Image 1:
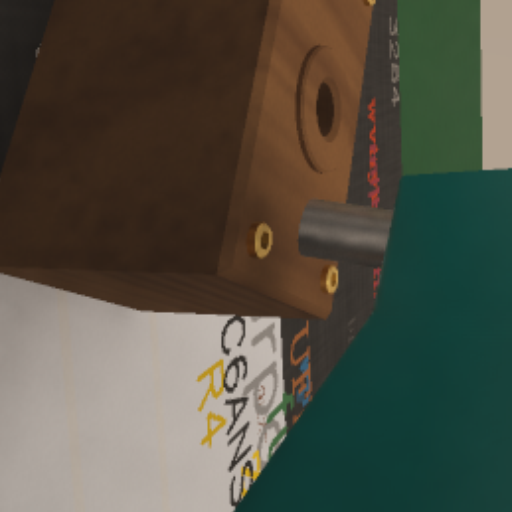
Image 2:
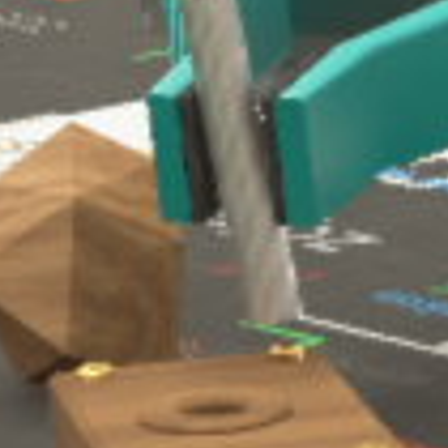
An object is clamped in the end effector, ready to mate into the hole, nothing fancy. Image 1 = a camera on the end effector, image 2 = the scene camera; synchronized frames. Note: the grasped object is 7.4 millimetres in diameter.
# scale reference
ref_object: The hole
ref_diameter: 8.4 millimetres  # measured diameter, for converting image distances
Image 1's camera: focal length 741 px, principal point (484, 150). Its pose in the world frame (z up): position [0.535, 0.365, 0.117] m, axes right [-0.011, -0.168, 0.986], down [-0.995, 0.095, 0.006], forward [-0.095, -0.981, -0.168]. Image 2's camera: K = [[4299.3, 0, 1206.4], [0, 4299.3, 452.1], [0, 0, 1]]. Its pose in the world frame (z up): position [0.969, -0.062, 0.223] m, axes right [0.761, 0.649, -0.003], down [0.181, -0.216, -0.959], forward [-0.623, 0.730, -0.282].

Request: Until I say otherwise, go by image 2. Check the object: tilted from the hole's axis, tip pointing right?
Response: yes
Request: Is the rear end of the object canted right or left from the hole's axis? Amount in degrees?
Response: left, 8 deg
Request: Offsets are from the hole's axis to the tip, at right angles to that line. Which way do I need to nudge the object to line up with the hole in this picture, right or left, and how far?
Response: Left, 8.5 mm
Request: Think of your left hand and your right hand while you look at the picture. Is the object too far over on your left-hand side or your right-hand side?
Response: It's too far over on the right-hand side.
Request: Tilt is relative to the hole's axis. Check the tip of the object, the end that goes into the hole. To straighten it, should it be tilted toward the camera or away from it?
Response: Away from it
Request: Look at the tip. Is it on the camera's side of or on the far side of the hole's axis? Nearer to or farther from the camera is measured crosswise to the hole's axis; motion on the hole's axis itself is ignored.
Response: far side
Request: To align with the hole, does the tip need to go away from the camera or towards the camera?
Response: towards
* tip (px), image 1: (308, 227)
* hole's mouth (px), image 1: (329, 109)
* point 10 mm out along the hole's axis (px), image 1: (392, 109)
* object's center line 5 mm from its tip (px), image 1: (346, 233)
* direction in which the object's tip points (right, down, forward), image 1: [-0.99, -0.14, 0.08]
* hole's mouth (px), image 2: (214, 405)
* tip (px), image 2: (275, 318)
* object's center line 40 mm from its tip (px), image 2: (211, 22)
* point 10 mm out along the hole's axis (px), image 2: (209, 330)
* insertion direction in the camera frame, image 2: [0.00, 0.96, 0.28]
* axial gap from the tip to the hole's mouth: 5.0 mm
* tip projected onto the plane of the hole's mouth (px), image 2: (277, 354)
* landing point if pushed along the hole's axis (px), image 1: (271, 226)
